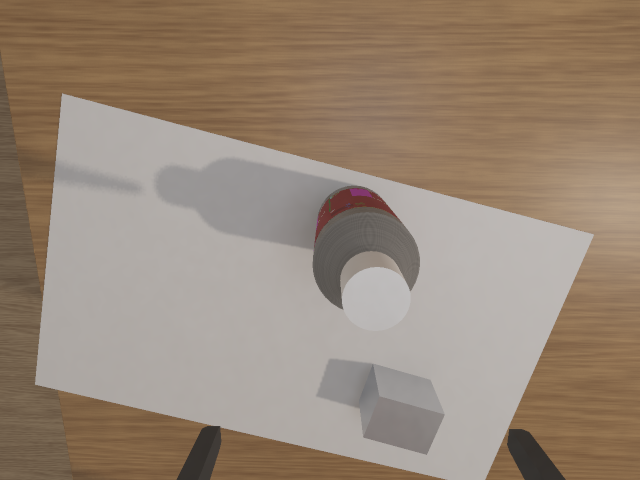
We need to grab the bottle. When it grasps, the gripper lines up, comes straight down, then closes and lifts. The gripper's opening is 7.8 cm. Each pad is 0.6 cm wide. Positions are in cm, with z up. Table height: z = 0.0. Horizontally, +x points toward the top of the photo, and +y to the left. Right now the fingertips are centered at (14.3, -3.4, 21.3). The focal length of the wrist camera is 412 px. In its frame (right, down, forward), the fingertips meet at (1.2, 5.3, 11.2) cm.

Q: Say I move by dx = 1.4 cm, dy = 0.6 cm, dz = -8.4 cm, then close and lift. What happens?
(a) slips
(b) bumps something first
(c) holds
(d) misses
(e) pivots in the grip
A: c

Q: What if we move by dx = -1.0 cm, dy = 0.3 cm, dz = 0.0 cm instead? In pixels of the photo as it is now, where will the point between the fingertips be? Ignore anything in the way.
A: (353, 465)
